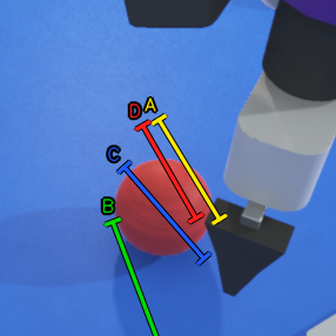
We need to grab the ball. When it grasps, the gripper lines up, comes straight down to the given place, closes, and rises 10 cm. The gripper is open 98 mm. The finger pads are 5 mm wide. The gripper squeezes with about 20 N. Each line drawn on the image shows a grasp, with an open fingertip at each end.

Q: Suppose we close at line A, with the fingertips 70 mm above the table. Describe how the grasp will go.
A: The fingers miss it, and close on air.
